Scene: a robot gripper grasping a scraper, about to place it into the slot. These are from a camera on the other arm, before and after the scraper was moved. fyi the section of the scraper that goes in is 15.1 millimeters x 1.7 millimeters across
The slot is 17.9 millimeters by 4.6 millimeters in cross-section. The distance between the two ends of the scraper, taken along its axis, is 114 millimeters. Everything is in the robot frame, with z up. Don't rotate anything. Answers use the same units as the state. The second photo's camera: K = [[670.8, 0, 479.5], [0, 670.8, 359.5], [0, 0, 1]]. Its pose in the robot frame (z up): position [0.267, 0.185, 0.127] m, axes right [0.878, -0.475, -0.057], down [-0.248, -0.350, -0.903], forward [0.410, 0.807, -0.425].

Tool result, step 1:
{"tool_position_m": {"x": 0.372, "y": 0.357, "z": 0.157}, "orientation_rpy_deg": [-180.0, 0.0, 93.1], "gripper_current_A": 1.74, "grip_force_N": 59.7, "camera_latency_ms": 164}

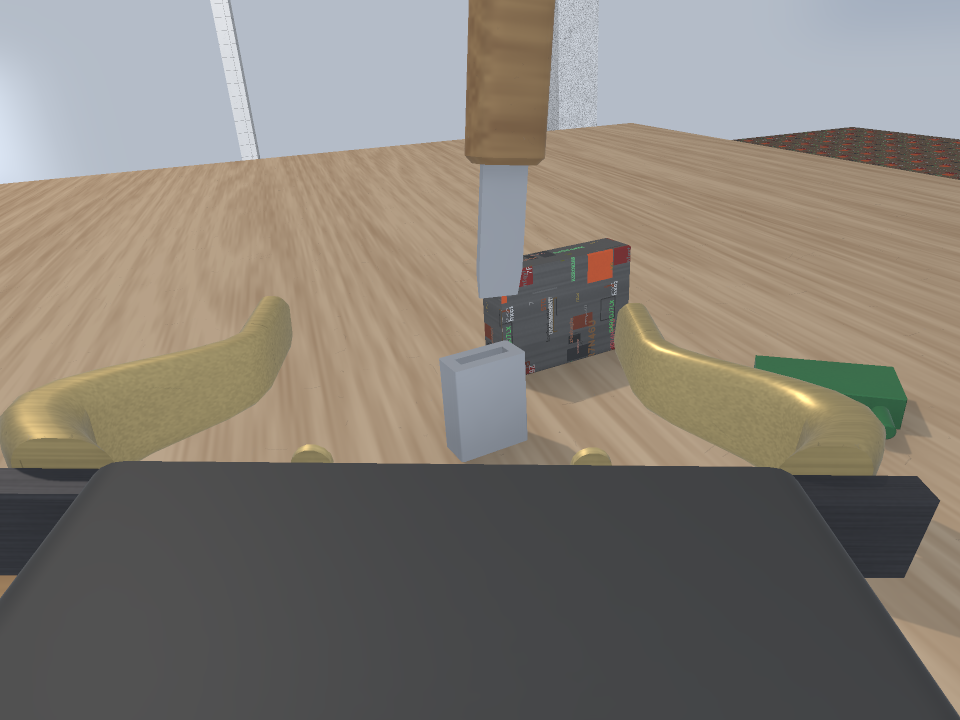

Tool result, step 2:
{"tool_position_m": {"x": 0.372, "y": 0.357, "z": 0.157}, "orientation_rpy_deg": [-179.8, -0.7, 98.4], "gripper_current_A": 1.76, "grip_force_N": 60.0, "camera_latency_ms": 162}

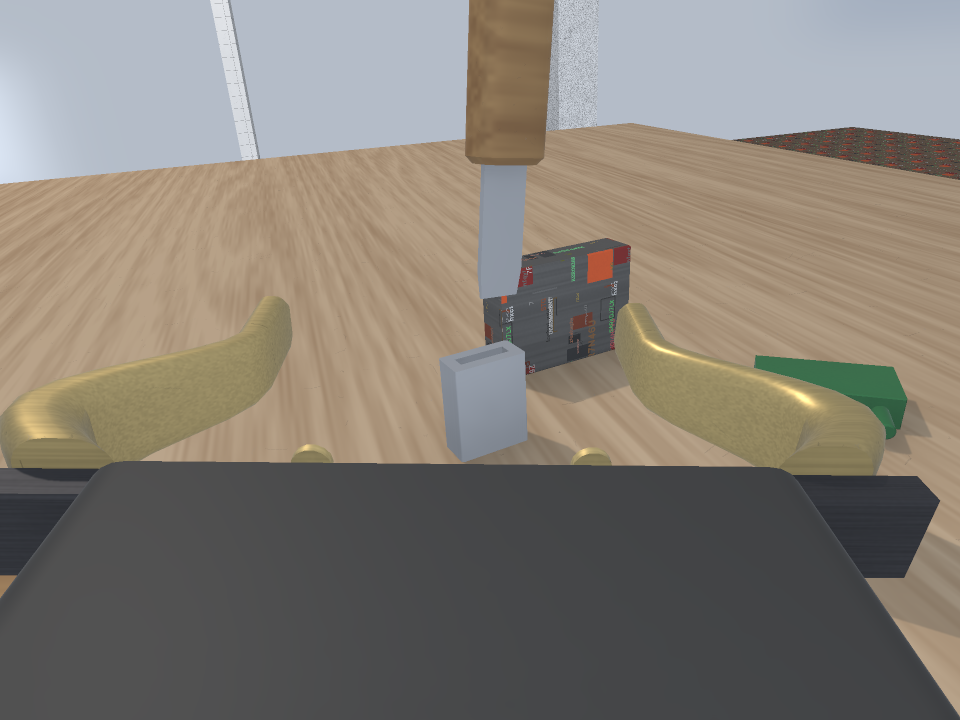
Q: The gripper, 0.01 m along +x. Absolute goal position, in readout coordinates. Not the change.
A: {"x": 0.382, "y": 0.357, "z": 0.157}
